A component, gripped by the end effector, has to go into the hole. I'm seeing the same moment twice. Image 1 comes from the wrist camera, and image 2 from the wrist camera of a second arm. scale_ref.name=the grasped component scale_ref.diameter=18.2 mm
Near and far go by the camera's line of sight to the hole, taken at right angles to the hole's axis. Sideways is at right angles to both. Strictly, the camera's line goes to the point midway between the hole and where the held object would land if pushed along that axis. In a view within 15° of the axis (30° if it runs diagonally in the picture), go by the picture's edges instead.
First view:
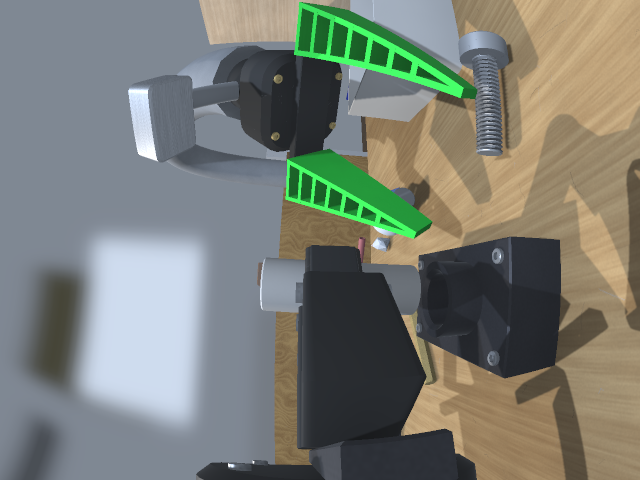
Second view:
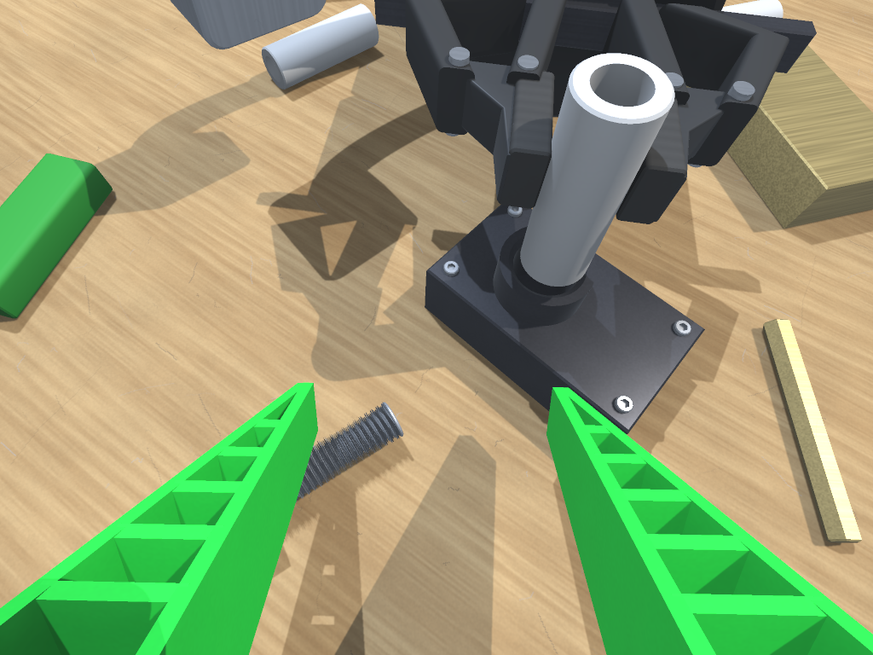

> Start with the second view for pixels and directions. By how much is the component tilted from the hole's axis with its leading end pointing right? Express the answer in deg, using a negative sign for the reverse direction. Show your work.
Leading end at [554, 257]
50 mm back along its center line: [617, 97]
If it were straight, that would be at [626, 97]
The difference has a component of 8.9 px left
At about 5.74 px/mm, that's 8.9 / 5.74 = 1.6 mm
Its rear end leans asin(1.6 / 50) = 2° that way, so its leading end points right
Answer: 2
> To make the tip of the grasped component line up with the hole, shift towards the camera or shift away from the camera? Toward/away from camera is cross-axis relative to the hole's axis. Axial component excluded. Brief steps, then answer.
The second view: leading end at [554, 257], hole at [547, 263]
The first view: leading end at [410, 290], hole at [434, 299]
Let g be the gap along the axis, d the offset away from the second view's camera, and s the offset to the right in the second view
s ≈ 0.9 mm
In the second view it looks 2.0 mm out along the axis: 0.6 g + 0.8 d = 2.0
In the first view it looks 8.6 mm out along the axis: 0.9 g - 0.09 d + 0.42 s = 8.6
Solving: g = 8.7 mm, d = -4.0 mm
Answer: away
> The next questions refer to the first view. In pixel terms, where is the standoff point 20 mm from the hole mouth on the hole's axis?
[382, 300]
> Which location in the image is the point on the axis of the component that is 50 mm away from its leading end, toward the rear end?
[270, 284]
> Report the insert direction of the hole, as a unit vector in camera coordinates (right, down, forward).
[1.00, 0.04, 0.08]
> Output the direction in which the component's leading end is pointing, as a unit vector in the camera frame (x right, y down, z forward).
[0.99, 0.06, 0.10]
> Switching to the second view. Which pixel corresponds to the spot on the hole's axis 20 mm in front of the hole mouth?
[567, 219]
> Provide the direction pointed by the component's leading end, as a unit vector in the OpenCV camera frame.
[0.00, 0.46, 0.89]
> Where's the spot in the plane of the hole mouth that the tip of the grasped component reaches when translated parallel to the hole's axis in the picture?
[546, 274]
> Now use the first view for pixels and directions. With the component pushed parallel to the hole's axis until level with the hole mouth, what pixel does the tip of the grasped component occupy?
[432, 289]
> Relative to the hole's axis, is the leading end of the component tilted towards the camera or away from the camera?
away
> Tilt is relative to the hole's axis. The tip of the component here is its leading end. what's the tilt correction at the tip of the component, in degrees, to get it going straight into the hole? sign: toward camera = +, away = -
+2°
